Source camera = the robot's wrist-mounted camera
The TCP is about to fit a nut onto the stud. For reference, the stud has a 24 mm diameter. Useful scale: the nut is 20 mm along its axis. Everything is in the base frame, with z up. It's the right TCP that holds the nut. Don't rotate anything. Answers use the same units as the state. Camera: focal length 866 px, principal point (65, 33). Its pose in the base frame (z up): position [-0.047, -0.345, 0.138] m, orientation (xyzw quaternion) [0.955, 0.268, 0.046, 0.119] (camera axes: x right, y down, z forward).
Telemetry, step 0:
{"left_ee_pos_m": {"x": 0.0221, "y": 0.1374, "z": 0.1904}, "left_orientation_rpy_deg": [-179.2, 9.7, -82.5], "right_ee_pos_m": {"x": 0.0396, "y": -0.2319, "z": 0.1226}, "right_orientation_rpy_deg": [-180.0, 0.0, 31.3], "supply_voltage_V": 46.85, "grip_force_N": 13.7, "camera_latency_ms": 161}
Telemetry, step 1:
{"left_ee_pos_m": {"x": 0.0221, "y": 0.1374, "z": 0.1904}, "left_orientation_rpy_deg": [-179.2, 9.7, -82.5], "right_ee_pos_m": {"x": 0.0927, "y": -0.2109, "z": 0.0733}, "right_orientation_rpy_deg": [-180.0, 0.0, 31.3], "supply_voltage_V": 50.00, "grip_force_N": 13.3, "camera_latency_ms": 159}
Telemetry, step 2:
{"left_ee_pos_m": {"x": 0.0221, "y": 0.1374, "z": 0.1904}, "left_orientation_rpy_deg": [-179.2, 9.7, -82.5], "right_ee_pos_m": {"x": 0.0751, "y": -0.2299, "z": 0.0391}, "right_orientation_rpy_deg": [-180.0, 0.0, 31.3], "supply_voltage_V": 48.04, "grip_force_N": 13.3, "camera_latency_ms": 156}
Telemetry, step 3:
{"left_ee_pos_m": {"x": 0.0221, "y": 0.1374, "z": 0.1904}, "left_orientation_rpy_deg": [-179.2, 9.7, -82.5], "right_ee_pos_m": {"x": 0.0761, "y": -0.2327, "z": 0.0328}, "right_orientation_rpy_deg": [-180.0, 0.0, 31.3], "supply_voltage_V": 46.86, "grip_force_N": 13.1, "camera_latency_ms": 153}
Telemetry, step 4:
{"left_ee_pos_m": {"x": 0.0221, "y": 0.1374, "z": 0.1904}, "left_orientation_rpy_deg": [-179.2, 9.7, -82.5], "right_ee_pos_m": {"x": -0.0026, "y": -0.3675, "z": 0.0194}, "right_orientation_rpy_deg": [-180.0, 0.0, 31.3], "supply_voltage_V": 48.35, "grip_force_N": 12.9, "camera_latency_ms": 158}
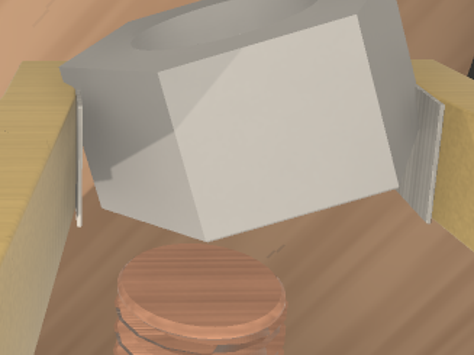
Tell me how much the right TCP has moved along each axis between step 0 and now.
{"x": -0.0422, "y": -0.1356, "z": -0.1032}
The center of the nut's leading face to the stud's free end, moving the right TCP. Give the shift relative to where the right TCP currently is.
{"x": 0.0028, "y": -0.0189, "z": -0.0002}
